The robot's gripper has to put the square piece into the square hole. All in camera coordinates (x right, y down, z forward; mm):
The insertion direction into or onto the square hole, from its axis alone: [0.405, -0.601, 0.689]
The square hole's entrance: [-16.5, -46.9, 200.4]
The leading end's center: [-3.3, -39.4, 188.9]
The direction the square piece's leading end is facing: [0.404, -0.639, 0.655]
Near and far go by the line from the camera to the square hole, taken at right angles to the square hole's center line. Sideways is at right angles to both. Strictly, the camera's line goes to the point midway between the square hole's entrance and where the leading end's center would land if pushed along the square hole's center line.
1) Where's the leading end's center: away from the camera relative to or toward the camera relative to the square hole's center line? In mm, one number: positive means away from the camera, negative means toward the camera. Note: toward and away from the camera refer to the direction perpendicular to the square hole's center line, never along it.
-12.7

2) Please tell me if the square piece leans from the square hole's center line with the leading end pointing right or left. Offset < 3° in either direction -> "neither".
neither

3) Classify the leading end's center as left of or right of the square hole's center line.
Right

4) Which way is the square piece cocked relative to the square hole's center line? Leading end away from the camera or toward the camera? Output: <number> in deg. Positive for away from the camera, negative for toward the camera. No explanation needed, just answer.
-2
